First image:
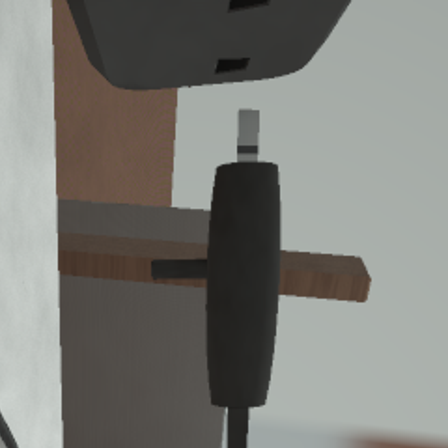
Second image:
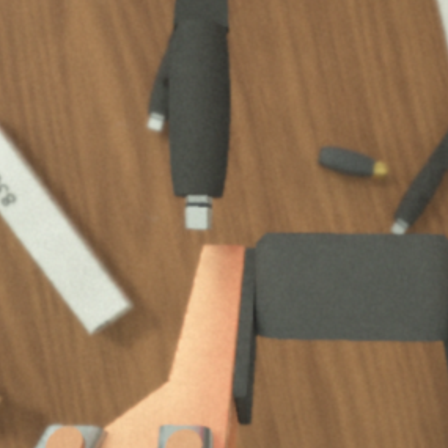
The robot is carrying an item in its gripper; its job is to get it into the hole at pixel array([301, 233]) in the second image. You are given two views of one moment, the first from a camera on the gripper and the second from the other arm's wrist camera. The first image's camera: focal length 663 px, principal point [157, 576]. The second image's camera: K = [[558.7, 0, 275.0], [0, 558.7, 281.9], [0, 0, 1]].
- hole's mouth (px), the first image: [231, 65]
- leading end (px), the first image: [248, 113]
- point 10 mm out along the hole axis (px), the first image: [234, 196]
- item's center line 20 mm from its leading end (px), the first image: [241, 309]
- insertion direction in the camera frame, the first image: [-0.07, -0.91, -0.40]
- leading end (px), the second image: [197, 228]
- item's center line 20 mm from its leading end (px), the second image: [200, 101]
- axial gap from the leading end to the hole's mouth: 1 mm
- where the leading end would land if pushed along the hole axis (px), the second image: [197, 232]
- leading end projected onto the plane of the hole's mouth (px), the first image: [248, 107]

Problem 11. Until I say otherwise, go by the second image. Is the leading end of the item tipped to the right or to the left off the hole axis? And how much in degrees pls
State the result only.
left, 1 deg

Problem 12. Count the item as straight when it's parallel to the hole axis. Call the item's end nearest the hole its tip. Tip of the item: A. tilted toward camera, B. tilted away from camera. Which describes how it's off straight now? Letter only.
A

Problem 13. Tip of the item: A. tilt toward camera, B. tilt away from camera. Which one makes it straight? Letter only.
B

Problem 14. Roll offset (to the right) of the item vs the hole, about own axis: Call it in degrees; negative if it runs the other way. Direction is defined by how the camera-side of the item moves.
5

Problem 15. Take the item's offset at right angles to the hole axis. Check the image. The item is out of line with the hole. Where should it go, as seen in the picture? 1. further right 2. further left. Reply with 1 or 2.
1

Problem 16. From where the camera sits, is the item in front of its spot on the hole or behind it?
in front

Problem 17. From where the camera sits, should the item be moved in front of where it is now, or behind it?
behind

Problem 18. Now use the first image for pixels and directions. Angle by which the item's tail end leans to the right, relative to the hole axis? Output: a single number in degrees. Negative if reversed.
-3

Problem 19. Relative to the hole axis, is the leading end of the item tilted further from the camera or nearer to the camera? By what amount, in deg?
further, 1 deg
